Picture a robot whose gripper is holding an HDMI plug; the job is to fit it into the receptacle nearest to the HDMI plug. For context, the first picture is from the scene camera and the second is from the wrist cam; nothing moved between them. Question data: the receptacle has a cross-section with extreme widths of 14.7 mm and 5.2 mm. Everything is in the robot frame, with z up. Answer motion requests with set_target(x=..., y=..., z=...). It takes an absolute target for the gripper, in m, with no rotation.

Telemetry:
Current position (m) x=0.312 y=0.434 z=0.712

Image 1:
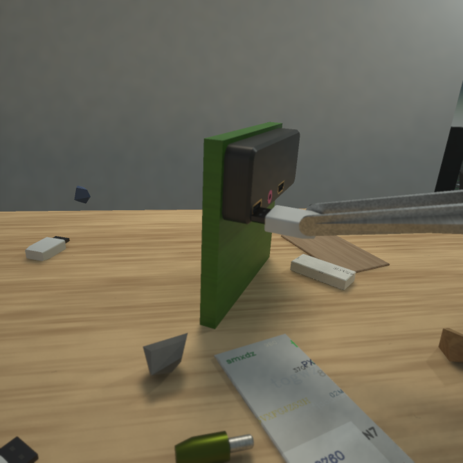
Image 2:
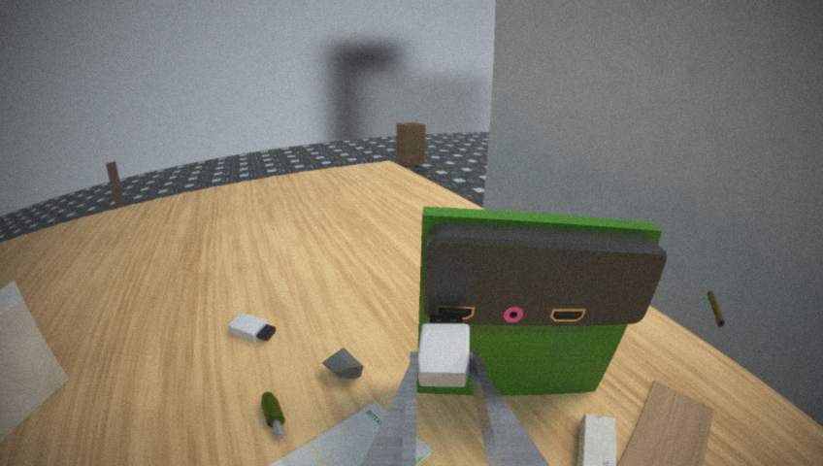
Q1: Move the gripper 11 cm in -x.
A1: set_target(x=0.202, y=0.434, z=0.712)
